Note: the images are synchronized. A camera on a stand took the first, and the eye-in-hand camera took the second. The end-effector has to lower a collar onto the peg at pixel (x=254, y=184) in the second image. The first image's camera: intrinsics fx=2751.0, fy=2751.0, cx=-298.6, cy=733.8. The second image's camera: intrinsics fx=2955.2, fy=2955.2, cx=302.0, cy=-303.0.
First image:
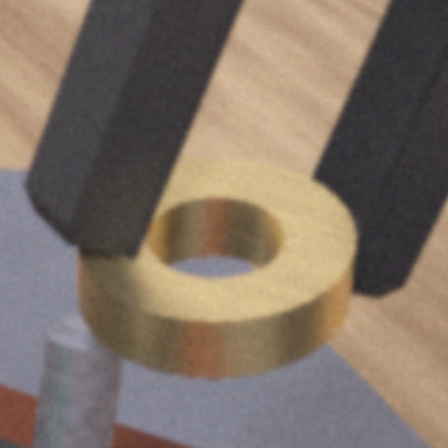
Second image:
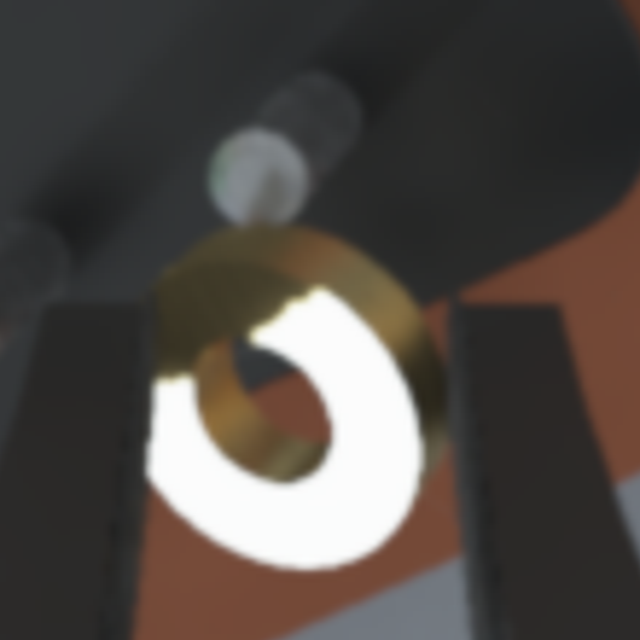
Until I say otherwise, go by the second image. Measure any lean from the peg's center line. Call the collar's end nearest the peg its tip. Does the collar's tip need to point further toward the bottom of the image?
Yes
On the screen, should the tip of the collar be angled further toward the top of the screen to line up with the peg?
No
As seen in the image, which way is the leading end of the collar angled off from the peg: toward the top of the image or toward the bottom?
top
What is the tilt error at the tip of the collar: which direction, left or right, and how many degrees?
Right, 15°
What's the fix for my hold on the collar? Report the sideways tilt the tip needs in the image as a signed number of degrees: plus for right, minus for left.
-15°
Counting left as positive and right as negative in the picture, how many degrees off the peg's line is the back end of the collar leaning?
15°
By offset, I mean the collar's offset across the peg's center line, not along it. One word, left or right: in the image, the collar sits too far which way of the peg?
right
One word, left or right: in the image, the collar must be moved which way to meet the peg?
left
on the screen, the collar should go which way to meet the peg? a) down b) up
b
